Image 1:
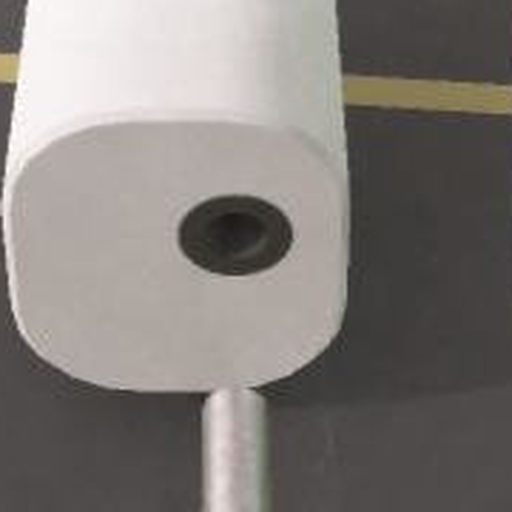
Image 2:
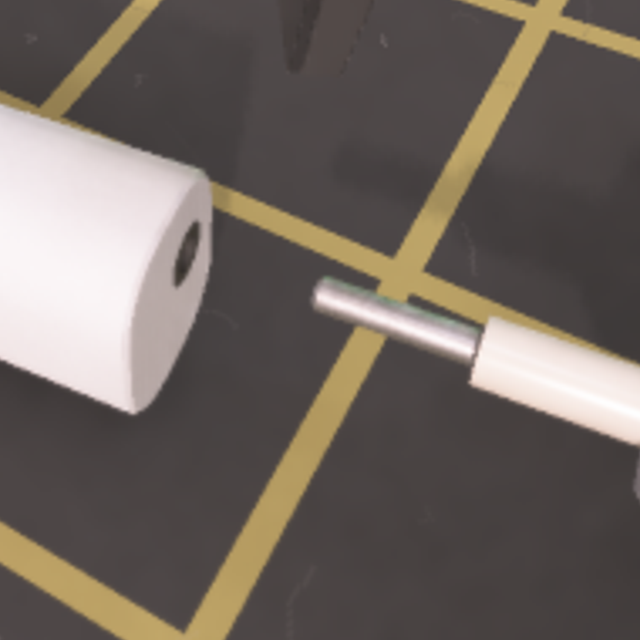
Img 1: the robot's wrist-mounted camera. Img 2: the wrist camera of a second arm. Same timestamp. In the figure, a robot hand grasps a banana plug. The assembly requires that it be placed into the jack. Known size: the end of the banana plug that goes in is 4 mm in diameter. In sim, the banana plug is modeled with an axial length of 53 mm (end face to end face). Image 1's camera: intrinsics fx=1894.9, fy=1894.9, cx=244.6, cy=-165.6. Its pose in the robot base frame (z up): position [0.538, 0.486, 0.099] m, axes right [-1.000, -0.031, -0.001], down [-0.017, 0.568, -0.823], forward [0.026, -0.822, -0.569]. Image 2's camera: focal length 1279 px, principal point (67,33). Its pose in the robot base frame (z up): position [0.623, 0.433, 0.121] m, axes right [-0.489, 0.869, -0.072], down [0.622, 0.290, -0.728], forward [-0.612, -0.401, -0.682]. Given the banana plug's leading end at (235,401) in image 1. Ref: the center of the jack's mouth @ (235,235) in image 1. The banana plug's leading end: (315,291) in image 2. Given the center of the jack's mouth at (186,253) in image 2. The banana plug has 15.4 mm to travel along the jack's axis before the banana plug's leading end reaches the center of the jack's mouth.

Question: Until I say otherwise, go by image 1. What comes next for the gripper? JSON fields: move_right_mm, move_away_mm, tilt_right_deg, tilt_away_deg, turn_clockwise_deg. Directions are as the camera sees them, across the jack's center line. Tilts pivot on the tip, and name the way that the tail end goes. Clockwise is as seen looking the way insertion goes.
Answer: {"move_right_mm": 0.0, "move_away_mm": 1.6, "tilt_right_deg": 0, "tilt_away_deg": 0, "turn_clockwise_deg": 0}
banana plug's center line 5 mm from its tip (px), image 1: (236,468)
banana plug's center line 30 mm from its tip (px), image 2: (599,392)
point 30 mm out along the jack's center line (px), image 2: (445,346)
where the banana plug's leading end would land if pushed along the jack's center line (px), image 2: (186,245)
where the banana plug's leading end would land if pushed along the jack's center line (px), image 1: (234,219)

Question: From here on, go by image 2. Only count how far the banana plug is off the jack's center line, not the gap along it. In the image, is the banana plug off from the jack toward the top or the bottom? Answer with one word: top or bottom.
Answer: top

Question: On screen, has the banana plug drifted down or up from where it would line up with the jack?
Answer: Up
